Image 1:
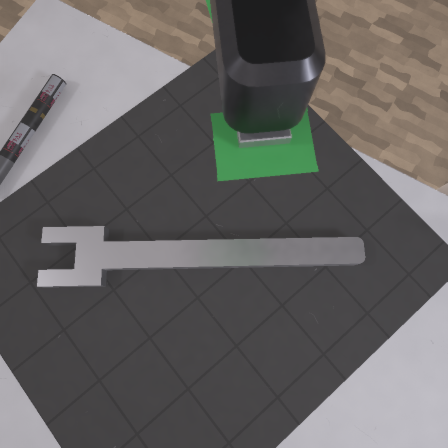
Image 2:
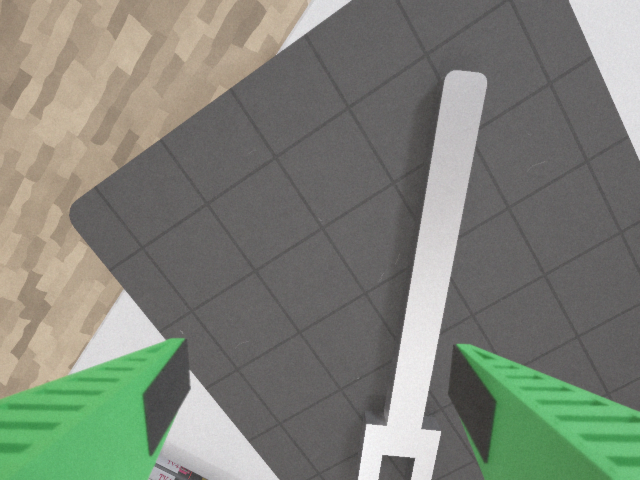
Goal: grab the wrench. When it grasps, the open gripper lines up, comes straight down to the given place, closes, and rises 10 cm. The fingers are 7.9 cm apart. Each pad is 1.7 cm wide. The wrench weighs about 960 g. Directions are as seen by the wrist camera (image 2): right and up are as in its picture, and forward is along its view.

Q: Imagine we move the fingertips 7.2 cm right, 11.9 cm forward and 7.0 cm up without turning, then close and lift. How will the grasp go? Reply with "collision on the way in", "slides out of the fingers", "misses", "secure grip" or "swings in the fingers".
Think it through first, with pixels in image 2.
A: Open fingertips: (371, 189) and (494, 191)
Their height above the table: 0.7 cm
Way in: clear.
The fingers overlap it by 0.7 cm from their tips.
Width at the pads: 2.5 cm
Once gripped, the pads press on it head-on.
Weight: about 960 g
Center of mass: (418, 324), 9.4 cm horizontally from the middle of where it's gripped
That's more twist than the pads can resist.
Answer: swings in the fingers
